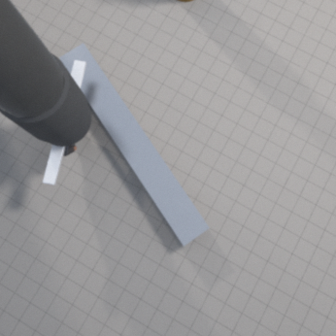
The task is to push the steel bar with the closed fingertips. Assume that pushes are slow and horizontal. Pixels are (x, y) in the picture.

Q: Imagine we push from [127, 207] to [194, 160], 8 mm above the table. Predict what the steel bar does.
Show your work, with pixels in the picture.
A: In the picture, it goes mostly right.
The center of mass is at [131, 140].
The push's line passes below the center of mass.
Pushing right, below the center of mass, turns it counterclockwise.
Answer: It slides, and turns counterclockwise by about 35° (seen from above).
